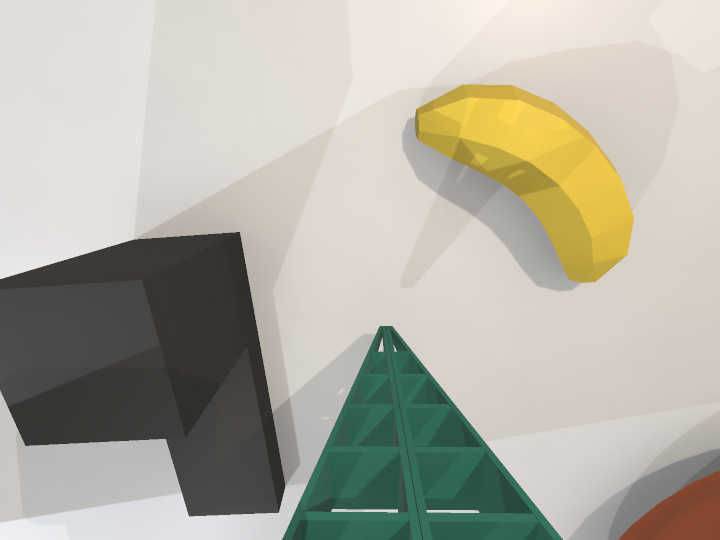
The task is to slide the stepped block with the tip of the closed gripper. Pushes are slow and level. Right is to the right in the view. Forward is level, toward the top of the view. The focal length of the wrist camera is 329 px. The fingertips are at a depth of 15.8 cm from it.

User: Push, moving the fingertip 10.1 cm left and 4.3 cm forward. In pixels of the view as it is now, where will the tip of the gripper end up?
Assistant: [162, 241]

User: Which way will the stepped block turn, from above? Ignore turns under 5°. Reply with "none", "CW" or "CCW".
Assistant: CCW

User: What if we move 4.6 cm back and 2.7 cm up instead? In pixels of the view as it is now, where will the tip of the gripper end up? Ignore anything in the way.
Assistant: [387, 452]

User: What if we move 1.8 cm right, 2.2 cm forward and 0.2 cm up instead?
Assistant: [426, 288]
